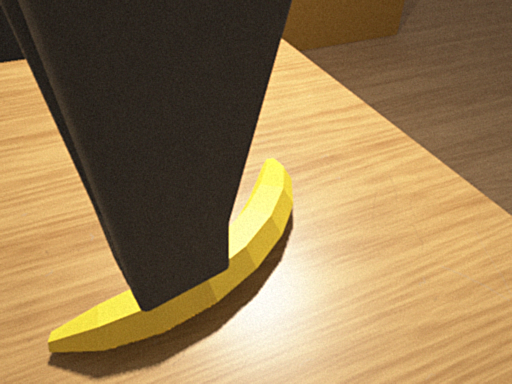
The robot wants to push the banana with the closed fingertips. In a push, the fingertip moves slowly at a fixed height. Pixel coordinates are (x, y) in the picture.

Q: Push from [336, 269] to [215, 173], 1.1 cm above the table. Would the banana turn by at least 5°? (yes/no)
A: yes
